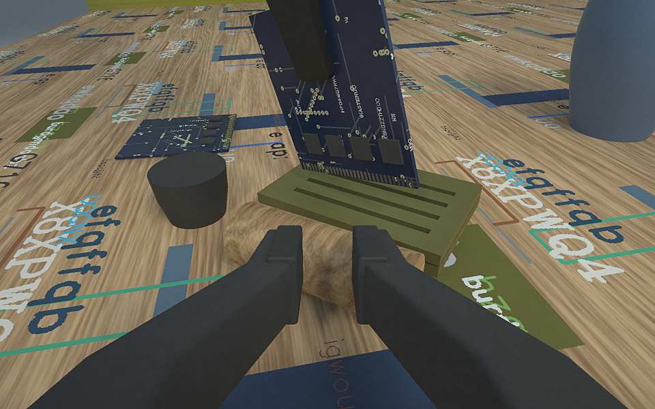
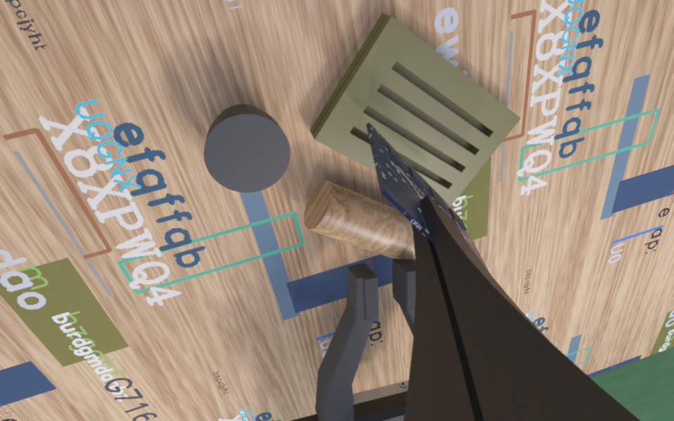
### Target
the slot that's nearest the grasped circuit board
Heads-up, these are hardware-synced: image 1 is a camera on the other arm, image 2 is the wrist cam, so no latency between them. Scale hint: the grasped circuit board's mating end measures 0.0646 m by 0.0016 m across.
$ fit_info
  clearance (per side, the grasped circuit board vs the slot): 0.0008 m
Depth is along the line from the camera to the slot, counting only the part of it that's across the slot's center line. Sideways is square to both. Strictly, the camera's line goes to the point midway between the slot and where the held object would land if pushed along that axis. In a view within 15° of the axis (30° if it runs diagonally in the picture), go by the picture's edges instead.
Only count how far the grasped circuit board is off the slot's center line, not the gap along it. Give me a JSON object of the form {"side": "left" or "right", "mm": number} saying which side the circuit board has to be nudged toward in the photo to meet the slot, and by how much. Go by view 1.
{"side": "right", "mm": 1}

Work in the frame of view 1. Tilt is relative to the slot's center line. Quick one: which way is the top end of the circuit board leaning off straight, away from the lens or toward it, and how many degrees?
Away from the lens, 2.4°

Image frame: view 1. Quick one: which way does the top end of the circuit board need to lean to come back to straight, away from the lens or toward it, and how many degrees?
Toward the lens, 2.4°

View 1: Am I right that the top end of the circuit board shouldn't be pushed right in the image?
No

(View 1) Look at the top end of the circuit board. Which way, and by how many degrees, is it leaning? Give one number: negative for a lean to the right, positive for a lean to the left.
+15.2°

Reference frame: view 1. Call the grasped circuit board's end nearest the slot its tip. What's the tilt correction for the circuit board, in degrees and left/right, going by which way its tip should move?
15.2° left

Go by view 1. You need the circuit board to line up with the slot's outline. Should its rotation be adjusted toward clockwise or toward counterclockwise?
It should be adjusted toward counterclockwise.
